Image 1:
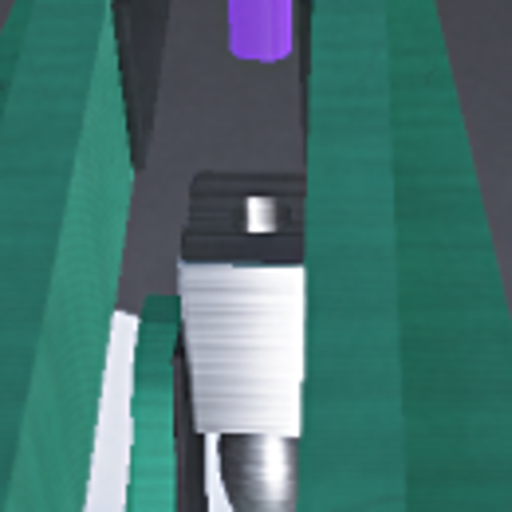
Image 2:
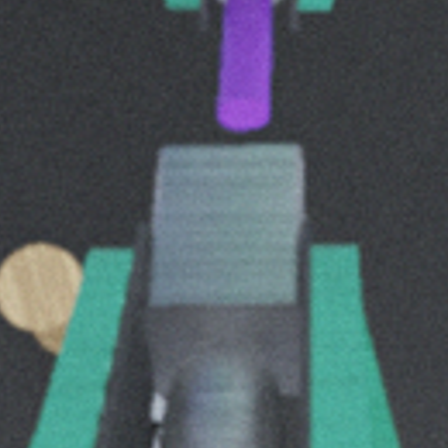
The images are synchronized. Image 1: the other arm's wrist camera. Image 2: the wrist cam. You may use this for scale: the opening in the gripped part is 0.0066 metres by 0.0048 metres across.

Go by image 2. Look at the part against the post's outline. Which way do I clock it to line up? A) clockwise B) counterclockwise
B
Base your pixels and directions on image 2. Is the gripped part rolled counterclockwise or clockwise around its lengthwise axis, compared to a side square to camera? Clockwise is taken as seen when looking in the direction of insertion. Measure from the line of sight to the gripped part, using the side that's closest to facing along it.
counterclockwise
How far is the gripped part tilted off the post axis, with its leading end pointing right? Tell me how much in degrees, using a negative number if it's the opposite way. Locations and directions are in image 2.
0
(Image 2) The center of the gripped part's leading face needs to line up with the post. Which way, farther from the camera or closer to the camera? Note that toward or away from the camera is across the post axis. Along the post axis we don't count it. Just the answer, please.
farther
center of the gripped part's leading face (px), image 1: (260, 215)
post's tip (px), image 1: (261, 46)
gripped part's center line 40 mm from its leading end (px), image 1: (271, 482)
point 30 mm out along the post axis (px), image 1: (270, 271)
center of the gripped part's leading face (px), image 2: (234, 192)
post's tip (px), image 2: (243, 114)
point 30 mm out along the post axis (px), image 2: (235, 288)
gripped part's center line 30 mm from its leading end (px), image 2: (224, 397)
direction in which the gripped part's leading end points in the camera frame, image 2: [-0.02, -0.75, 0.66]
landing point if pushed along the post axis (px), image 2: (239, 89)
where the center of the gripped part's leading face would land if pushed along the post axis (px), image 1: (254, 70)
